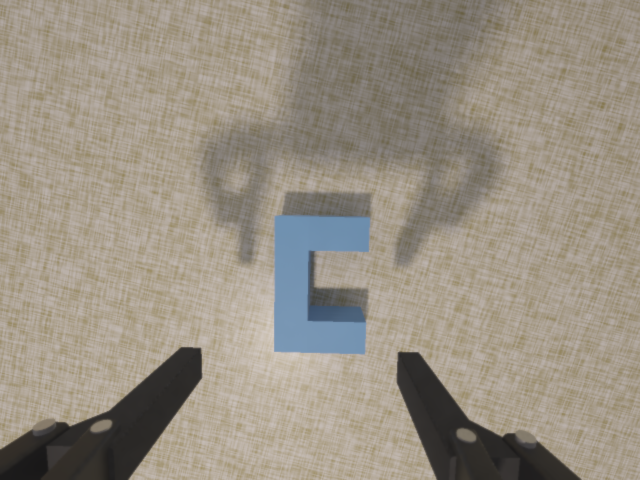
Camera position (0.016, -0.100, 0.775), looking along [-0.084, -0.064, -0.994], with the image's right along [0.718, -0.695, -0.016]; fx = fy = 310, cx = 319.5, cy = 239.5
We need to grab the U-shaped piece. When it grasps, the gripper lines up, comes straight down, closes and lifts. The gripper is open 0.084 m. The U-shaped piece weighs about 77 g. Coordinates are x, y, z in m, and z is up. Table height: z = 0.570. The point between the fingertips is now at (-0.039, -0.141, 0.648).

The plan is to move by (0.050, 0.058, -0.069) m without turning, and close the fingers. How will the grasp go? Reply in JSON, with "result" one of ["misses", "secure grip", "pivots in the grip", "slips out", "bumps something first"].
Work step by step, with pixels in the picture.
Open fingertips: (233, 192) and (367, 194)
Their height above the table: 0.009 m
Way in: clear.
Between the pads: nothing. They close 0.006 m to the side of it.
Answer: {"result": "misses"}

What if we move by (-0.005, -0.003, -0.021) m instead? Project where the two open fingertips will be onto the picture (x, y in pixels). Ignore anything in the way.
(216, 353) and (384, 356)

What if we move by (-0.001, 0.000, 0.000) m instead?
(200, 364) and (395, 369)

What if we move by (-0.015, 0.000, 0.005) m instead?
(172, 393) and (372, 398)

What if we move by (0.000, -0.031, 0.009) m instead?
(247, 425) and (453, 431)

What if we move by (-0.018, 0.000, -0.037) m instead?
(206, 350) and (357, 353)

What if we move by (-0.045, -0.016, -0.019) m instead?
(179, 424) and (344, 428)

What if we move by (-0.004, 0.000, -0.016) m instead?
(208, 352) and (383, 356)

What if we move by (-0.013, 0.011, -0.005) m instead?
(167, 360) and (355, 365)
